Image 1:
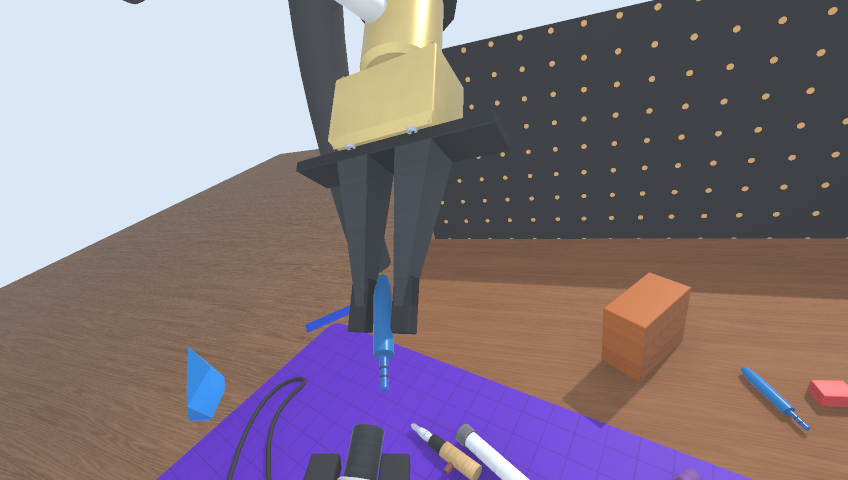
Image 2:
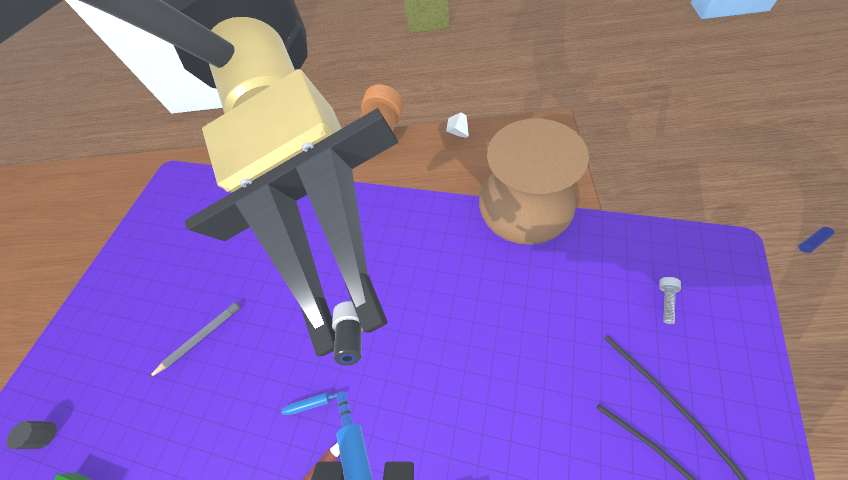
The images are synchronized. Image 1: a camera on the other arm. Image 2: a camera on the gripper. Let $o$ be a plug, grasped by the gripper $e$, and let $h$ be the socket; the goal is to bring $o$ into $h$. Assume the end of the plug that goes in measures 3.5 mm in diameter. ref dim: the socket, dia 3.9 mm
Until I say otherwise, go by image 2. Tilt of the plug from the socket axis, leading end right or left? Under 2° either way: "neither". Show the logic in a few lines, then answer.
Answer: Leading end at (341,393)
20 mm back along its center line: (352,448)
If it were straight, that would be at (338,452)
The difference has a component of 14.0 px right
At about 3.12 px/mm, that's 14.0 / 3.12 = 4.5 mm
Its rear end leans asin(4.5 / 20) = 13° that way, so its leading end points left
Answer: Left

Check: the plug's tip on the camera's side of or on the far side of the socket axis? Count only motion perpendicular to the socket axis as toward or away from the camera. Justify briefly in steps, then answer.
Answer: Image 2: leading end at (341,393), socket at (347,358)
Image 1: leading end at (384,390), socket at (369,427)
Let g be the gap along the axis, d the offset away from image 2's camera, and s the offset to the right in image 2
s ≈ -1.8 mm
In image 2 it looks 12.1 mm out along the axis: 0.85 g + 0.53 d = 12.1
In image 1 it looks 12.6 mm out along the axis: 0.98 g - 0.14 d - 0.14 s = 12.6
Solving: g = 12.9 mm, d = 2.1 mm
Answer: Far side

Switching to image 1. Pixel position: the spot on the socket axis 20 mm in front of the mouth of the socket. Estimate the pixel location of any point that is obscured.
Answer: (380,369)

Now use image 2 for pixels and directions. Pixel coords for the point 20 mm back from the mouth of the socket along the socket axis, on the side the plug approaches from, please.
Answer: (345,409)

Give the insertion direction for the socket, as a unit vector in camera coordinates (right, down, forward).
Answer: [-0.13, -0.64, 0.76]

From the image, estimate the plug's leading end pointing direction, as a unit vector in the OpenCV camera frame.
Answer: [-0.35, -0.62, 0.71]

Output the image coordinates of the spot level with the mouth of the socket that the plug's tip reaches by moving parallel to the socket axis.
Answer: (342,361)

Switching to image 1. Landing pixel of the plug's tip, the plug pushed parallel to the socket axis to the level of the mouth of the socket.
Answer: (377,429)

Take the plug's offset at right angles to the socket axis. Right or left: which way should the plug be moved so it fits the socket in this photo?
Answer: left
